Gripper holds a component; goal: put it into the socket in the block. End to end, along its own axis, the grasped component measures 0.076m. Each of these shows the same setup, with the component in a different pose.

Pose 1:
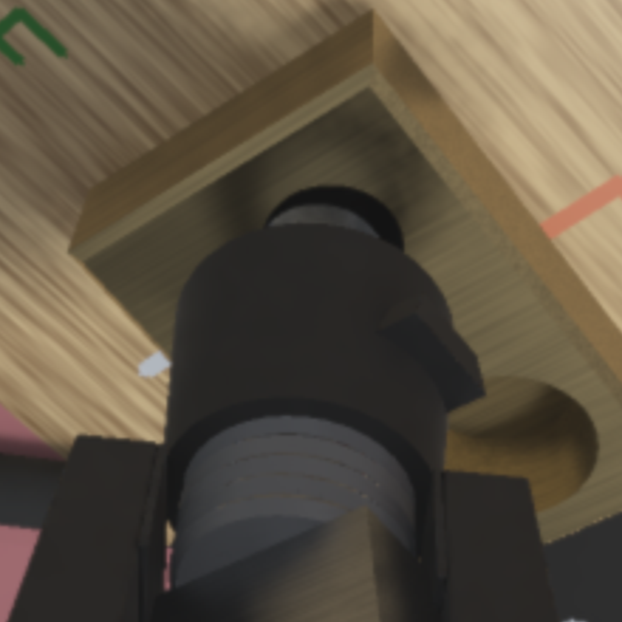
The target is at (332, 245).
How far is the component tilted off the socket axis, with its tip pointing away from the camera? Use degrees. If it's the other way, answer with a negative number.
-3
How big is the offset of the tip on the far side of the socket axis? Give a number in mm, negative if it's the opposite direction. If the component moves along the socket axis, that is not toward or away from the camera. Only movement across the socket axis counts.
0.8
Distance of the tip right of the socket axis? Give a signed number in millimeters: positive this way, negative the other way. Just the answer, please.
-1.6
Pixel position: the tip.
(320, 253)
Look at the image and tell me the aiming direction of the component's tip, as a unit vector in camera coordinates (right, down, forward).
[0.13, -0.52, 0.84]

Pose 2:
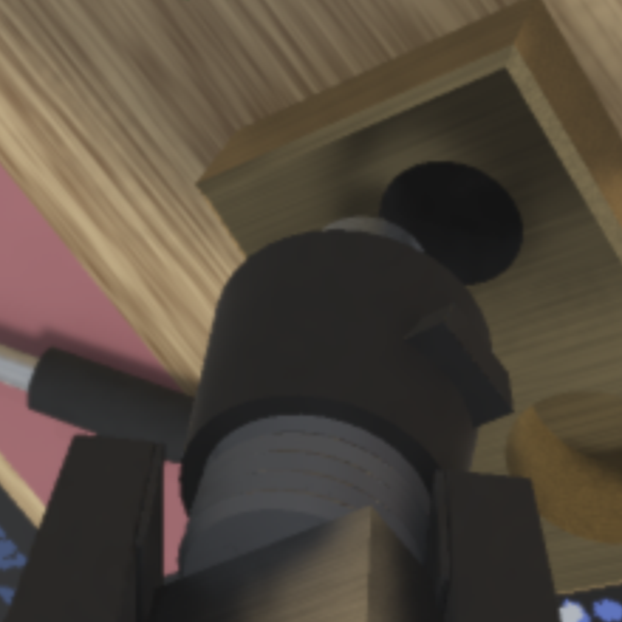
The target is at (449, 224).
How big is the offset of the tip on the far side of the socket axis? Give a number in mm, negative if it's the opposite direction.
9.3
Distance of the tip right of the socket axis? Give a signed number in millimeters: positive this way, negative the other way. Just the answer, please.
-7.6
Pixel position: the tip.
(367, 266)
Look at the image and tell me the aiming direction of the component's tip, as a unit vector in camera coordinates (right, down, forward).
[0.23, -0.49, 0.84]

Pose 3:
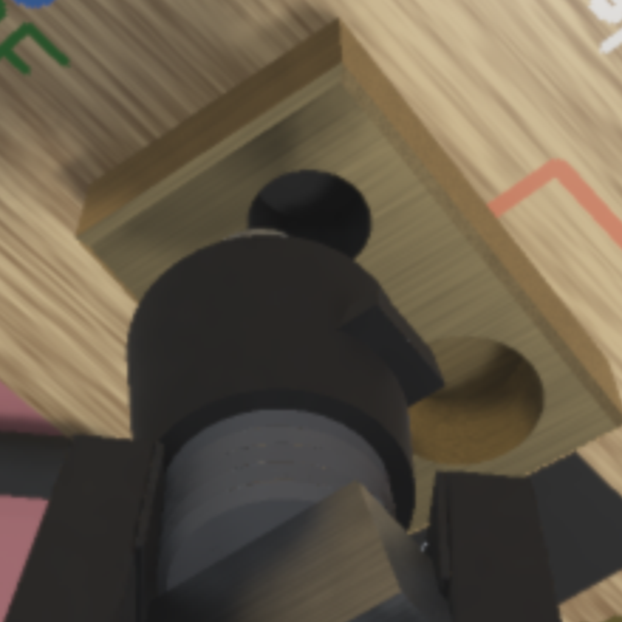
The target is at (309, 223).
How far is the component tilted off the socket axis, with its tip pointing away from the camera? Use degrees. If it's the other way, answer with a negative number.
2
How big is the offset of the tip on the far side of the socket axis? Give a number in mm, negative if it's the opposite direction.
-6.1
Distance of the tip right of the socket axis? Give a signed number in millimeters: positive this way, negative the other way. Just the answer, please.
-7.5
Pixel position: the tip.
(258, 279)
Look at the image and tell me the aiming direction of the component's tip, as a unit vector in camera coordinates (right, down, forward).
[0.00, -0.44, 0.90]

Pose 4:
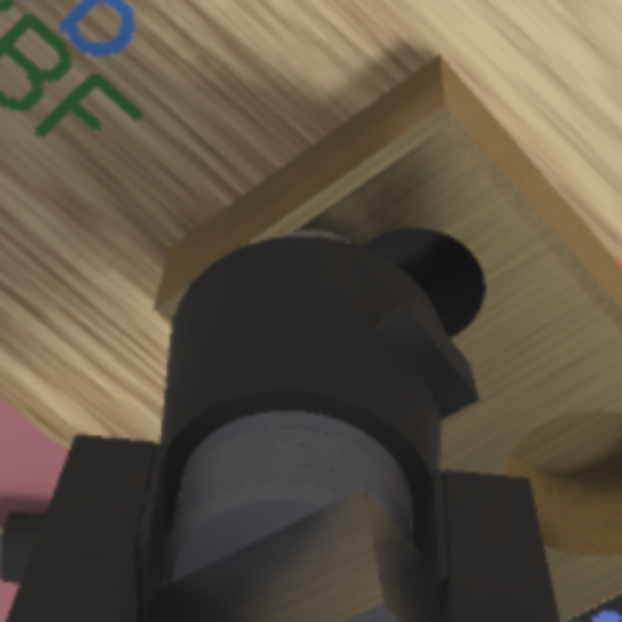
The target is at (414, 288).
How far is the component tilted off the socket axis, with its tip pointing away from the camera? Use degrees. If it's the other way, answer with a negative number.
0
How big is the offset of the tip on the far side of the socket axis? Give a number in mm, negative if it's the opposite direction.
-2.0
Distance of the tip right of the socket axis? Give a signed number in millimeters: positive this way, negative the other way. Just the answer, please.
-14.2
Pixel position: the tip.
(312, 280)
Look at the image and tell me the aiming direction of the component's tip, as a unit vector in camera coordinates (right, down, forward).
[0.12, -0.44, 0.89]

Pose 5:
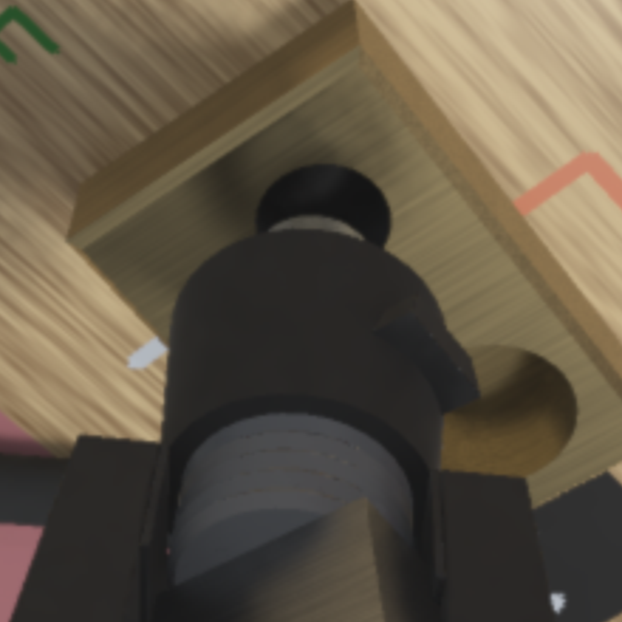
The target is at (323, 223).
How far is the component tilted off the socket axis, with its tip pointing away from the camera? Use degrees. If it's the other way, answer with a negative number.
-2
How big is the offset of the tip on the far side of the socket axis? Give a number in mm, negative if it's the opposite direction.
1.1
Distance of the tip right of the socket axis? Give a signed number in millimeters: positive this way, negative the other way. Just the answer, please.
-1.7
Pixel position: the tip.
(313, 265)
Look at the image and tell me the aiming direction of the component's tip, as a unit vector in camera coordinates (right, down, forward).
[0.12, -0.48, 0.87]

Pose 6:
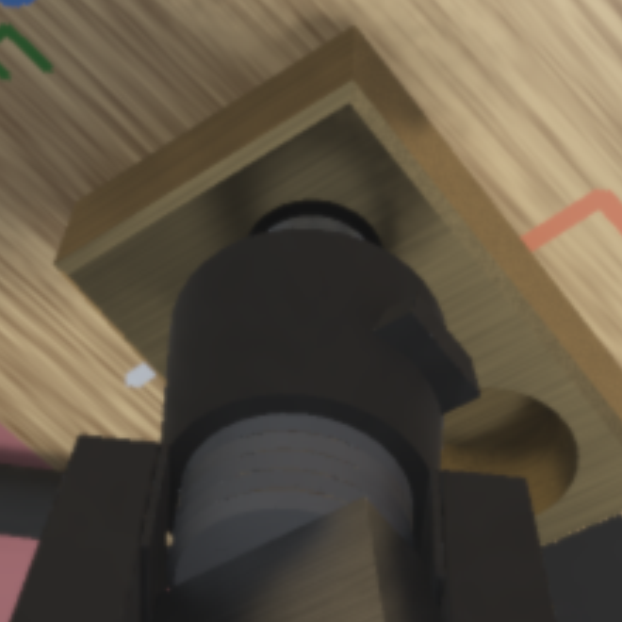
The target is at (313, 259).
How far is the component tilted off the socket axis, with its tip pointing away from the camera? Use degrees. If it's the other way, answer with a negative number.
0
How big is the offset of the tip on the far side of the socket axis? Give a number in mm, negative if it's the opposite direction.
0.0
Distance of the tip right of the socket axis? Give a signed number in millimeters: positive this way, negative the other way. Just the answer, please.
0.0
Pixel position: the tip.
(313, 265)
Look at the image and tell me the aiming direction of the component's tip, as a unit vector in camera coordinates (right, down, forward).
[0.12, -0.48, 0.87]

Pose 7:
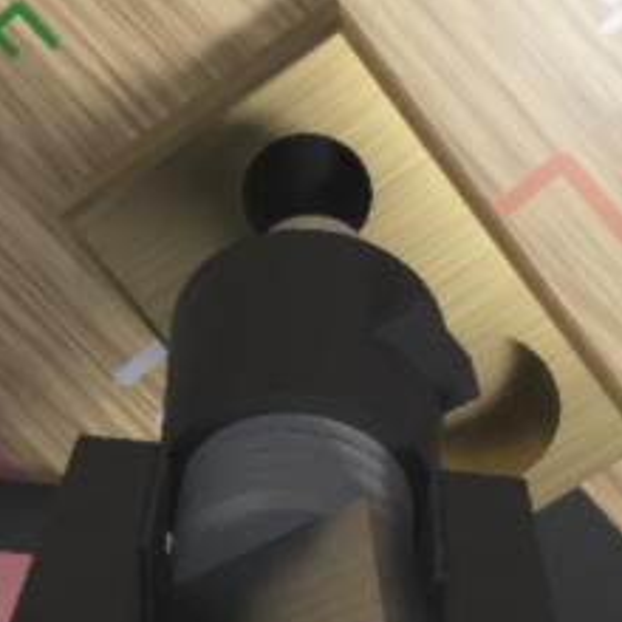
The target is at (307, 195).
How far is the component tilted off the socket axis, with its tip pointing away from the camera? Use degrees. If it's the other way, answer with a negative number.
-14
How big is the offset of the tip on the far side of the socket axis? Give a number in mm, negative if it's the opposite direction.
4.7
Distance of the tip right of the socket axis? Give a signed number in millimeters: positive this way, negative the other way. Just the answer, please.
0.1
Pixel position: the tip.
(313, 265)
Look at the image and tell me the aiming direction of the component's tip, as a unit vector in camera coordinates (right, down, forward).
[0.12, -0.48, 0.87]

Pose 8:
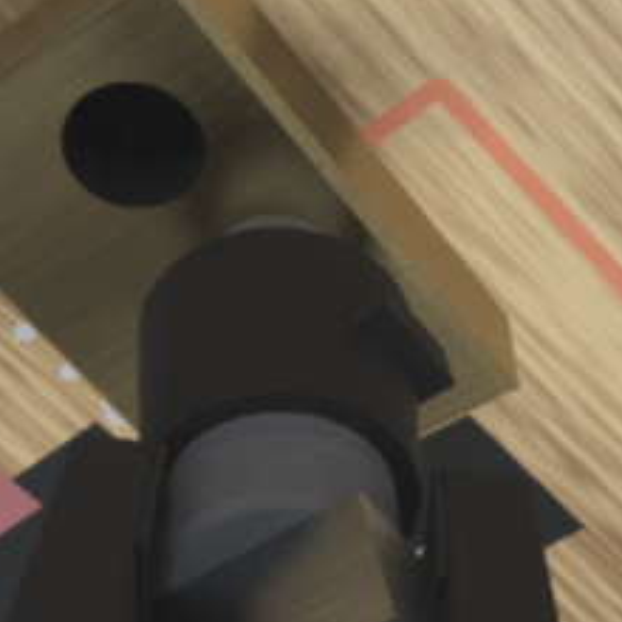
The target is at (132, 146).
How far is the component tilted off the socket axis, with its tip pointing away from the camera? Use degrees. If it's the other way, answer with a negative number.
1
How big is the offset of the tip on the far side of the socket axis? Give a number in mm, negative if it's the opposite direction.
14.4
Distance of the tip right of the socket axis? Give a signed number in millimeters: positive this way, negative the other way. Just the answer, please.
21.8
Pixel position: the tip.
(273, 263)
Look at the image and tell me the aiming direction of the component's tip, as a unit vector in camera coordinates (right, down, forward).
[0.03, -0.48, 0.87]
